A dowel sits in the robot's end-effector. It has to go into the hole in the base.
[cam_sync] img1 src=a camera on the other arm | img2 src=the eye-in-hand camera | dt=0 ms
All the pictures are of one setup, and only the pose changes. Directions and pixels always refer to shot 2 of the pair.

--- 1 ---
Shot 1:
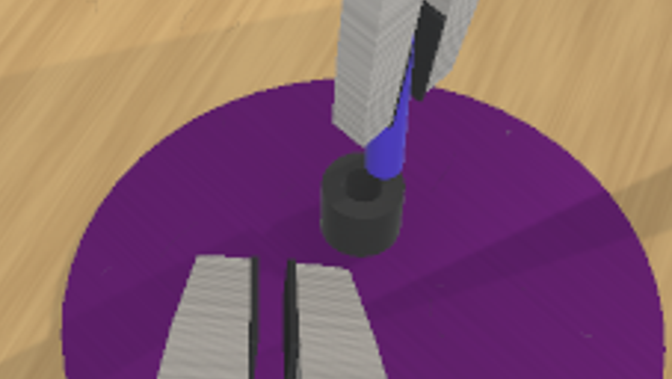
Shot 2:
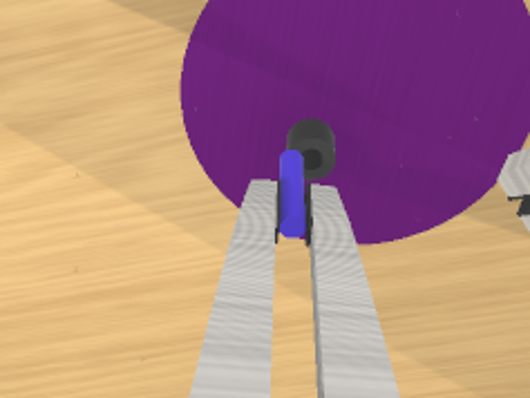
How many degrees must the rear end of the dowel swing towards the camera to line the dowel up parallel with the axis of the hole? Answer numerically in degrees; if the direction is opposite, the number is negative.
0

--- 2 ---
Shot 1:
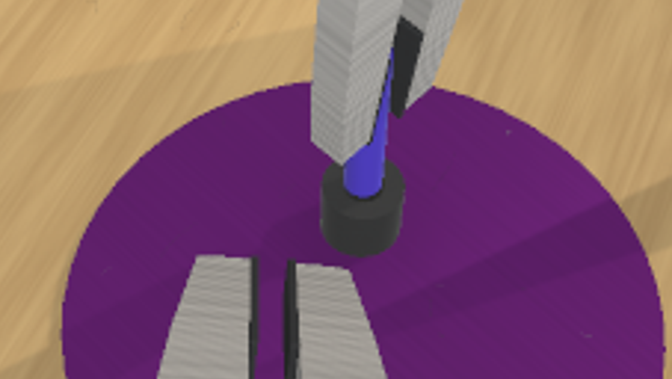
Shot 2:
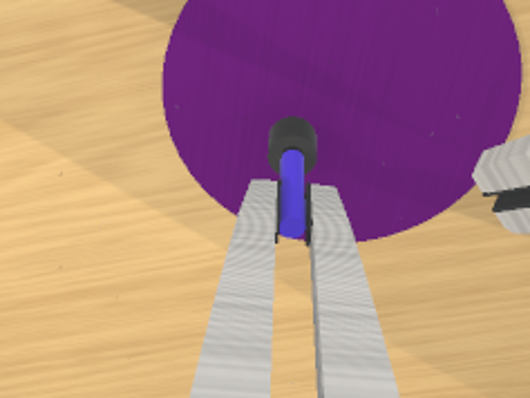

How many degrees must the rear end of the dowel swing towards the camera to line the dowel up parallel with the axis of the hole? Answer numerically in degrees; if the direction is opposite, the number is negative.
0
